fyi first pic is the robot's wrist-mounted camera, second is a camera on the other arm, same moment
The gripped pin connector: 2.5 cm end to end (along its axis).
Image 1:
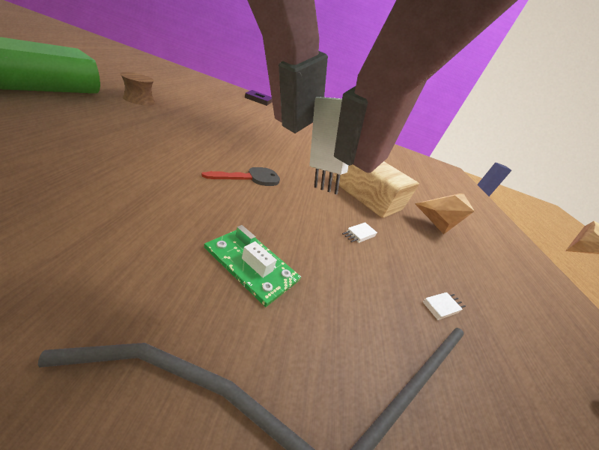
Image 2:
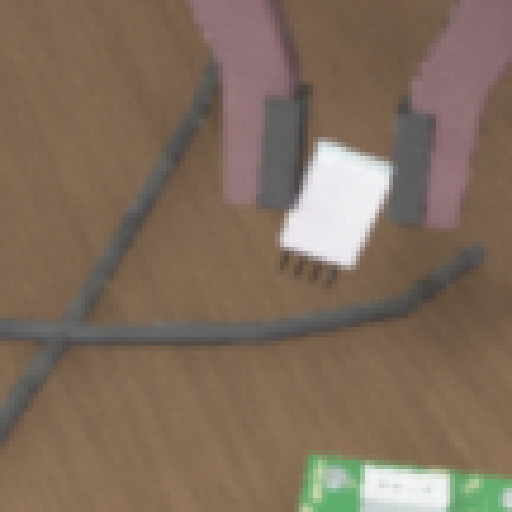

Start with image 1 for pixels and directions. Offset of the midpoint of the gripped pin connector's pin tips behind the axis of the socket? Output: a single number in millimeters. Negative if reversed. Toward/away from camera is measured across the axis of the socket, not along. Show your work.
Image 1: tip at [325, 190], socket at [260, 253]
Image 2: tip at [304, 278], socket at [405, 487]
Let g be the gap along the axis, d the offset away from image 1's camera, and s the offset to the right in image 1
s ≈ 15.3 mm
In image 1 it looks 23.5 mm out along the axis: 0.72 g + 0.69 d - 0.07 s = 23.5
In image 2 it looks 30.2 mm out along the axis: 0.64 g - 0.66 d - 0.39 s = 30.2
Solving: g = 44.9 mm, d = -11.3 mm
So: -11.3

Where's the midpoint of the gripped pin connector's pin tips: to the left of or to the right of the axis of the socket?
right

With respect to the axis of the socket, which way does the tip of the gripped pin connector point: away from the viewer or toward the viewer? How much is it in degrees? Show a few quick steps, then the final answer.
If it were straight, the gripped pin connector would be seen about 64° from end-on
It's seen about 71° from end-on
Its rear end leans 71 - 64 = 7° away from the viewer, so its tip points toward the viewer
So: 7° toward

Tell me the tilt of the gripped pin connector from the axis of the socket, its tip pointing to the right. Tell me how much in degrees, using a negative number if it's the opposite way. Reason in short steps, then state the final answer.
Tip at [325, 190]
20 mm back along its center line: [333, 120]
If it were straight, that would be at [351, 126]
The difference has a component of 17.9 px to the left
At about 3.73 px/mm, that's 17.9 / 3.73 = 4.8 mm
Its rear end leans asin(4.8 / 20) = 14° that way, so its tip points to the right
So: 14
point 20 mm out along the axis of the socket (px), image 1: [269, 218]
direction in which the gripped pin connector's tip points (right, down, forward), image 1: [-0.07, 0.88, 0.47]
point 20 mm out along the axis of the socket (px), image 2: [413, 408]
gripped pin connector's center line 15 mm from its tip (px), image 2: [334, 210]
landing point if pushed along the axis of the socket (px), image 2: [297, 466]
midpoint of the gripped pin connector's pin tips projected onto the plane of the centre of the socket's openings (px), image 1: [288, 282]

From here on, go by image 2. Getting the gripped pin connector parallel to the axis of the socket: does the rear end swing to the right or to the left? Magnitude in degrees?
16° left
